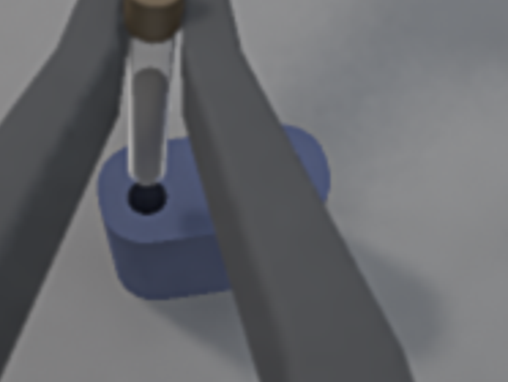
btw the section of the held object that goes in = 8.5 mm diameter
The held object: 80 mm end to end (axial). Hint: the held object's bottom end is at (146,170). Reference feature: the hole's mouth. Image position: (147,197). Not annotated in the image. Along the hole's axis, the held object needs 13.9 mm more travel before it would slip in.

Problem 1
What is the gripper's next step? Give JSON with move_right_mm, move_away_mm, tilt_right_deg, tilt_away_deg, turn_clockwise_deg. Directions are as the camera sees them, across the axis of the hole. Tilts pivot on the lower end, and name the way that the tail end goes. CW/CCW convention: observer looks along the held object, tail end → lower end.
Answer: {"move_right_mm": -0.8, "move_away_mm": -0.6, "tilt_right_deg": -4, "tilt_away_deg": 4, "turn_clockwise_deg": 0}

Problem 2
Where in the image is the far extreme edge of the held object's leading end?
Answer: (144,156)

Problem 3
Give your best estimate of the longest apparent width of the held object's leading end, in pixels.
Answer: 32 px

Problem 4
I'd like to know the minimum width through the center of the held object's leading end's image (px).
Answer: 29 px

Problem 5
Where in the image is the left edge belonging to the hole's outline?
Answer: (126,199)

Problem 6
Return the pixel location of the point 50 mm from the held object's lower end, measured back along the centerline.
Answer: (151,68)

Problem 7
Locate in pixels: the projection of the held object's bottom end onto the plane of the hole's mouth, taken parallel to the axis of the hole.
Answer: (149,194)
